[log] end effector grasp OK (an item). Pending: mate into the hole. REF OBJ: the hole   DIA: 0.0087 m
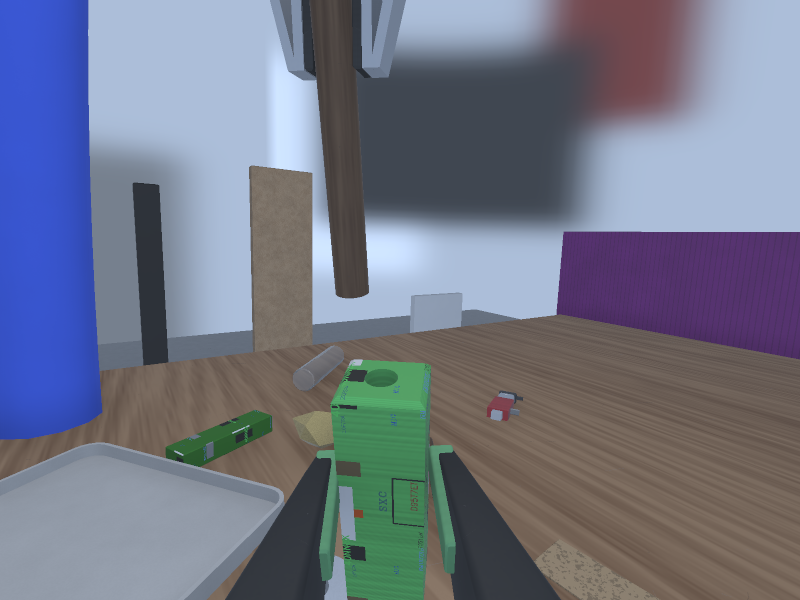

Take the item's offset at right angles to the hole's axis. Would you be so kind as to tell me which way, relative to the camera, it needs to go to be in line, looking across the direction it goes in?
Toward the camera
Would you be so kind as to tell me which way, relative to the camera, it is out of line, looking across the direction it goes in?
Away from the camera
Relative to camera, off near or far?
Far
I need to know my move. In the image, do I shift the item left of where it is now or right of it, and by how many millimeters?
Right of it, 6.3 mm
